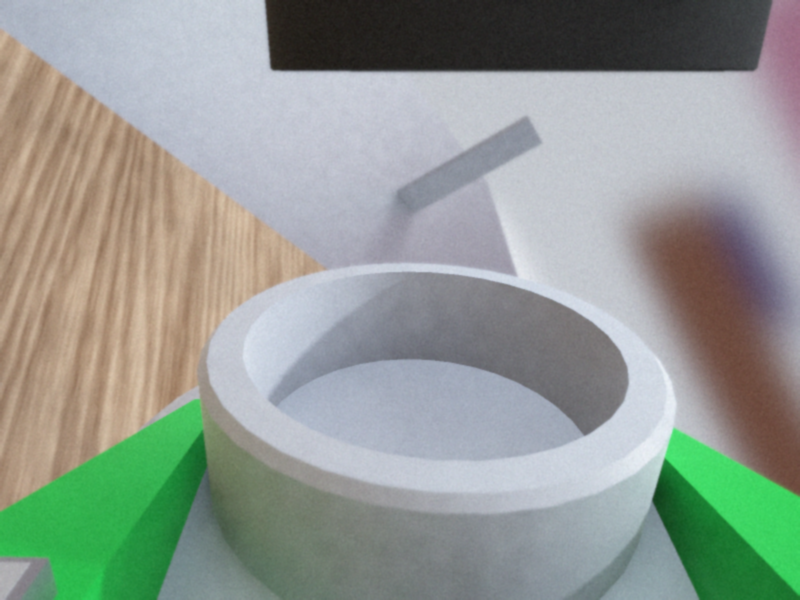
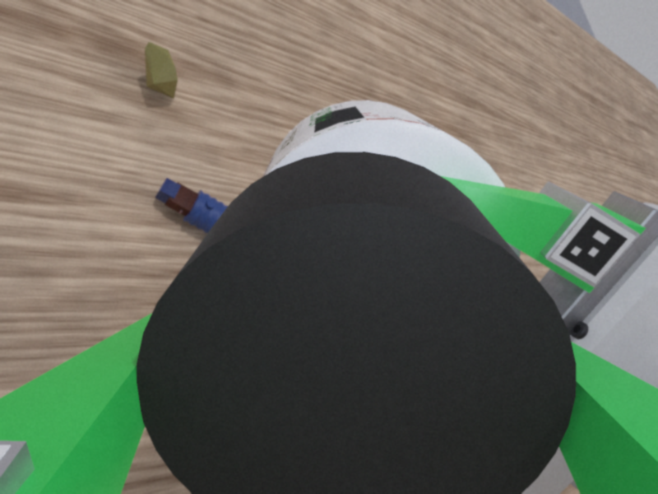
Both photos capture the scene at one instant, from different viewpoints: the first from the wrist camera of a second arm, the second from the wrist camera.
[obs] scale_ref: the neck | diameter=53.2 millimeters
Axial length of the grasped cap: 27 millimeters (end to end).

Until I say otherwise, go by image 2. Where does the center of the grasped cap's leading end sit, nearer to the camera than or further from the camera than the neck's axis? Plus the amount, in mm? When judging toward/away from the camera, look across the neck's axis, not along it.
18 mm nearer
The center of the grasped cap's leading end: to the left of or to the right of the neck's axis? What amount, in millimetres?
8 mm left
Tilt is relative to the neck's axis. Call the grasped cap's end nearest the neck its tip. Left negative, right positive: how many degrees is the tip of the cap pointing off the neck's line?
3°
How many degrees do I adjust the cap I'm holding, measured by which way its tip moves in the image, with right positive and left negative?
-3°
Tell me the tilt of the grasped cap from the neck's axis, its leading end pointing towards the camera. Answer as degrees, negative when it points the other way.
1
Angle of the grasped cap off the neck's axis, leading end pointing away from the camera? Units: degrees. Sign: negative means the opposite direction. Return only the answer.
-1
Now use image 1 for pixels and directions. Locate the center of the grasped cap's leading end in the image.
(498, 70)
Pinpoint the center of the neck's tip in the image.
(434, 338)
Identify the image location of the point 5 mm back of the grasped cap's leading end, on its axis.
(500, 27)
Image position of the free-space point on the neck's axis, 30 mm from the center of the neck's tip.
(456, 62)
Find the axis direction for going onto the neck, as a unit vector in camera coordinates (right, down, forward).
[-0.05, 0.91, 0.40]
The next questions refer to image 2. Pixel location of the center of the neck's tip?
(388, 301)
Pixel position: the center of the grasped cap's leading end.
(350, 304)
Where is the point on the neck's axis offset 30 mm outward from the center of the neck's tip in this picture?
(409, 375)
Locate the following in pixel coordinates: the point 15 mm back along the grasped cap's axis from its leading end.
(351, 353)
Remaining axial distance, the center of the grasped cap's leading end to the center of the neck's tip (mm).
29 mm
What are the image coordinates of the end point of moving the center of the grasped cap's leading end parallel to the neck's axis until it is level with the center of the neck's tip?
(342, 246)
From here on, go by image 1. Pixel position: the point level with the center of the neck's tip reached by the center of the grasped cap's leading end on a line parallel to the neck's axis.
(474, 283)
